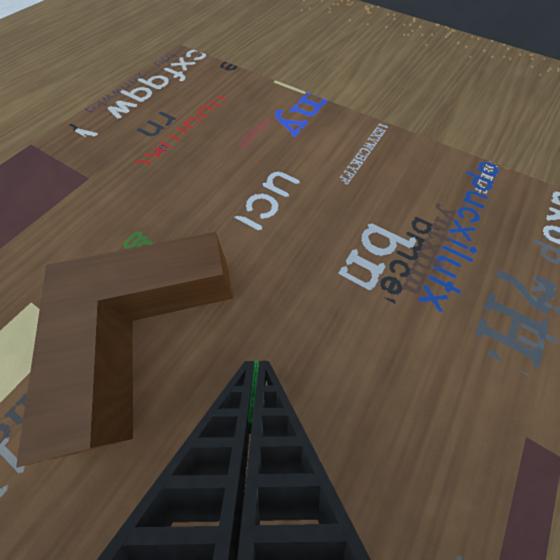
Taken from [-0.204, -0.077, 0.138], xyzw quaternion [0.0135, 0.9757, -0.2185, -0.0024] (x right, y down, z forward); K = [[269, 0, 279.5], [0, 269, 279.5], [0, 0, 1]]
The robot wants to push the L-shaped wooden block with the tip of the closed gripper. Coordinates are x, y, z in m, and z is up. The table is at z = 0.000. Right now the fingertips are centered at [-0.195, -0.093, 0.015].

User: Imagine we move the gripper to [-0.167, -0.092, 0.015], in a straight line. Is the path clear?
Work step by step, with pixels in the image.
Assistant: Path of the gripper's tip: [257, 365] to [192, 371]
Height above the table: 0.015 m to 0.015 m
Nothing is in the way.
Answer: Yes.
